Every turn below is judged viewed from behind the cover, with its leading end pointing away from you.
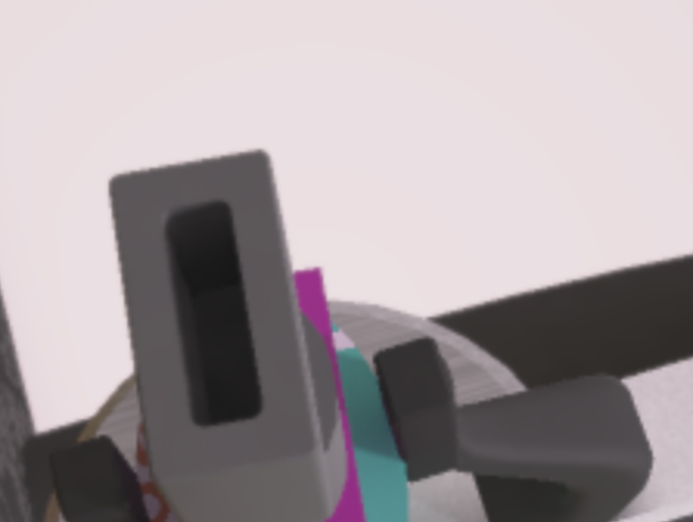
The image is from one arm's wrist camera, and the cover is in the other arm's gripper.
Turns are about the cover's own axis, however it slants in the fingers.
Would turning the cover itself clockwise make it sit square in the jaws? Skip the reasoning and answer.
Yes
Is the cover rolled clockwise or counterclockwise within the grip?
Counterclockwise
